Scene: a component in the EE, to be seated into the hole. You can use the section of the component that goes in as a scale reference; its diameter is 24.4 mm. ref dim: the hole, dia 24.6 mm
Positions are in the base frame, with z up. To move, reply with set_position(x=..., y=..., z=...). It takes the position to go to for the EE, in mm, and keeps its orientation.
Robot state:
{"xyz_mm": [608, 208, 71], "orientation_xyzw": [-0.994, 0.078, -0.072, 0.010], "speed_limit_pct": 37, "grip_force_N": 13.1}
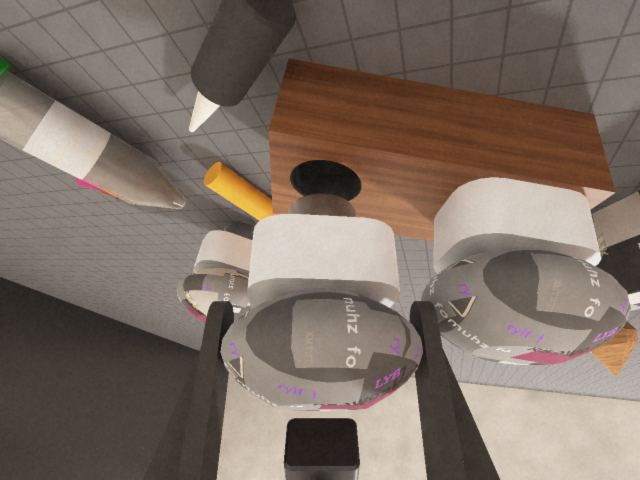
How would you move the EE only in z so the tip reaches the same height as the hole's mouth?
set_position(x=608, y=208, z=62)
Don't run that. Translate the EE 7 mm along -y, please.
set_position(x=608, y=201, z=71)
